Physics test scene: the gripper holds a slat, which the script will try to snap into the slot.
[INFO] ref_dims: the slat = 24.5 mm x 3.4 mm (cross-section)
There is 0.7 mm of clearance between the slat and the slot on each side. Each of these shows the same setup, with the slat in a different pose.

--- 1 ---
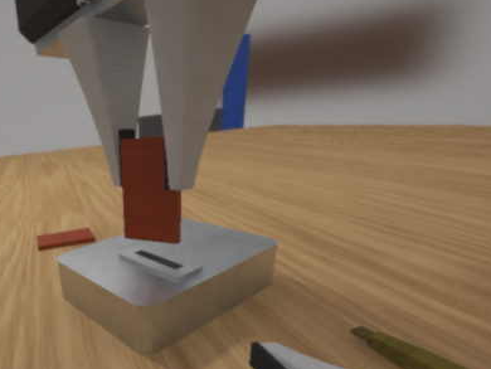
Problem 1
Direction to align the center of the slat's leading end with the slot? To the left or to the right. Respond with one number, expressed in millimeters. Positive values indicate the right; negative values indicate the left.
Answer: +2.2
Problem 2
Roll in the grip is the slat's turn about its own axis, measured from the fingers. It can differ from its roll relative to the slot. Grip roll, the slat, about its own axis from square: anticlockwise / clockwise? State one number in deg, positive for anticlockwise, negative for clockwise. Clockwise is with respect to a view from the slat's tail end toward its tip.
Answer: +19
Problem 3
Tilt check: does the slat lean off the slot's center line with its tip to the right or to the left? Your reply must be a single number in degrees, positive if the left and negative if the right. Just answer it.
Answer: +1

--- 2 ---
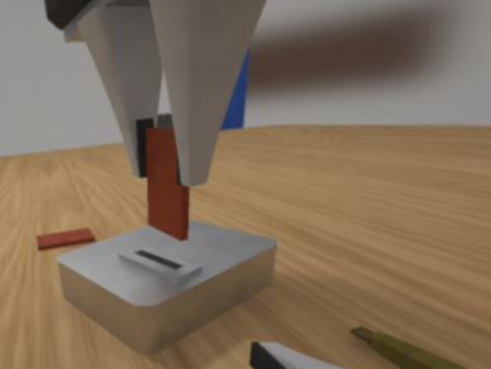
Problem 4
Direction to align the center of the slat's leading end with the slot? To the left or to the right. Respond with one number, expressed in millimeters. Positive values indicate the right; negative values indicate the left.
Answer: -4.2
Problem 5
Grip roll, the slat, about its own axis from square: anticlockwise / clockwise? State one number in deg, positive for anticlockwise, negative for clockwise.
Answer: 0
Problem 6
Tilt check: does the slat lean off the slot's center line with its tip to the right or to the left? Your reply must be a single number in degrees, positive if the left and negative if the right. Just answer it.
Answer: +1

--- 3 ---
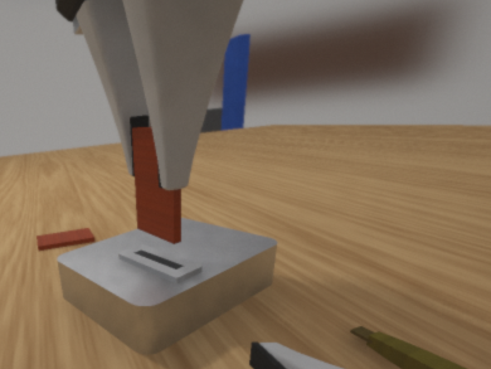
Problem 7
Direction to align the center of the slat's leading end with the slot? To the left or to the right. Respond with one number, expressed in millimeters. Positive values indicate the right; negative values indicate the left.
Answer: -0.4
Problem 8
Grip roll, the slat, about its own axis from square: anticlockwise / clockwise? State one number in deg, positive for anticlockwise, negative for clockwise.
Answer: +14
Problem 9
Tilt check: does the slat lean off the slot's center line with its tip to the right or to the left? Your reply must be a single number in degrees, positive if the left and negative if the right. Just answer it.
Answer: 0
